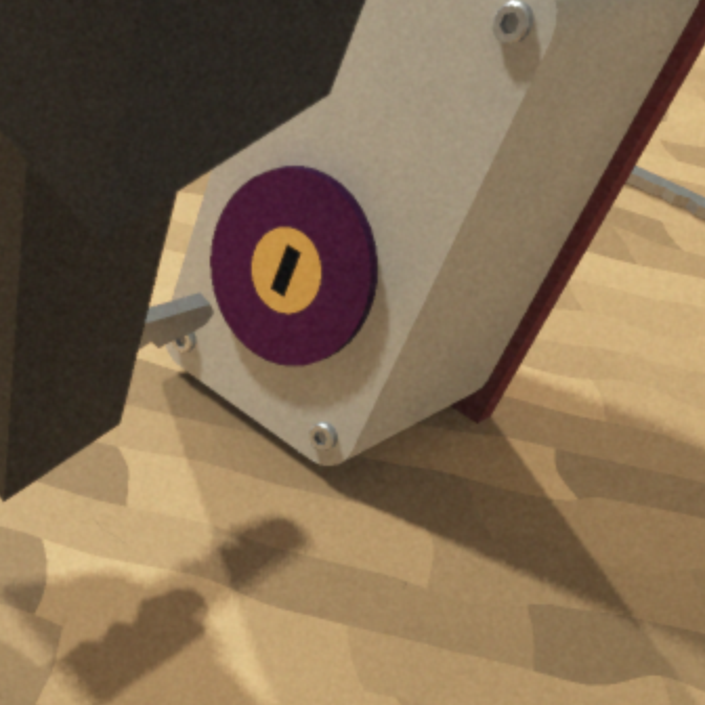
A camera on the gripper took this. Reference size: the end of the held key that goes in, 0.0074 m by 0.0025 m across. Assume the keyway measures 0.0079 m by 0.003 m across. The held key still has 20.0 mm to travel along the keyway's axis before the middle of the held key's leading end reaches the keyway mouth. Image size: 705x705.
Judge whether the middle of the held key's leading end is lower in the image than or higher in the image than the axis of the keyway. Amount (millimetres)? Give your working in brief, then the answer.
Leading end at (205, 312), keyway at (285, 270)
Gap along the axis ≈ 20.0 mm
Pushed straight in, it lands at (284, 282)
Its miss has a component of 10.9 px down in the image
Scale that way ≈ 6.38 px/mm
Offset = 10.9 / 6.38 = 1.7 mm
Answer: Lower, 1.7 mm
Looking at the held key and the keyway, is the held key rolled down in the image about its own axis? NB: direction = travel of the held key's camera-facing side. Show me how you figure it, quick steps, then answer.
Across its leading end, its midline runs from (200, 307) to (210, 318)
Matched to the keyway, that would run from (199, 308) to (211, 316)
So it's rolled about 15° down in the image
Answer: Yes
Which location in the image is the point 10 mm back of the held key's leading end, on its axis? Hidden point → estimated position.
(163, 325)
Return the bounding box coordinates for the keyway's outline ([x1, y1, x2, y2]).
[270, 243, 301, 297]
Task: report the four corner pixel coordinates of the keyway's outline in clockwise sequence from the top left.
(287, 243), (301, 252), (284, 297), (270, 288)
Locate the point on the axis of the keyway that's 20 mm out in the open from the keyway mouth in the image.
(205, 300)
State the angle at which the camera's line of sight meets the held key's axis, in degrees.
39 degrees
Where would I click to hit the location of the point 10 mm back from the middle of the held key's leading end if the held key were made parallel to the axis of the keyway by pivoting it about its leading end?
(162, 329)
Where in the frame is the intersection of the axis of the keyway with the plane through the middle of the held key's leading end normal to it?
(205, 300)
